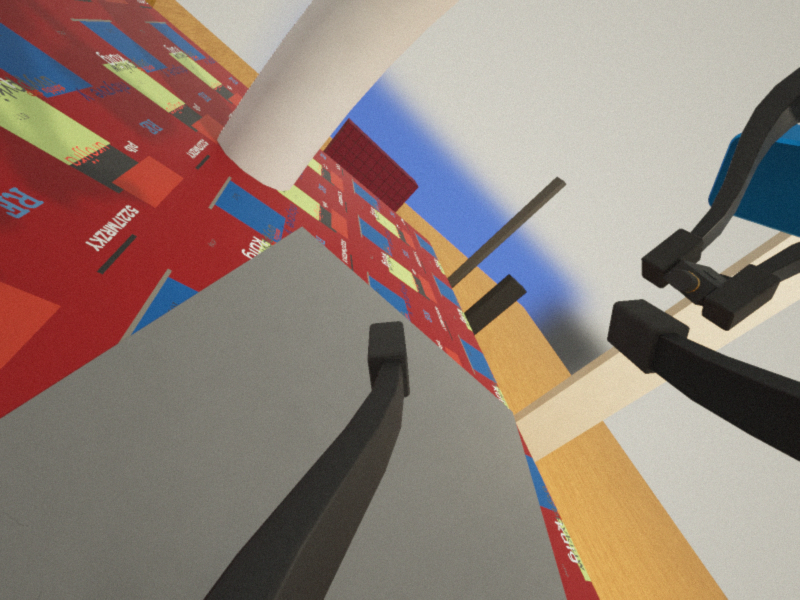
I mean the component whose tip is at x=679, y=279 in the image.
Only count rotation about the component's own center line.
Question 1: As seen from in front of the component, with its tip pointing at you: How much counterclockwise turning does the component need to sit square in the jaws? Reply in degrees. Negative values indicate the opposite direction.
+8
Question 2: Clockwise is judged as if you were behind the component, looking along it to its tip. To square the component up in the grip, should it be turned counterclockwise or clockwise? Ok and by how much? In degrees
8 degrees clockwise
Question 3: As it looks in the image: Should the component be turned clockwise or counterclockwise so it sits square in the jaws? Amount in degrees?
8 degrees counterclockwise
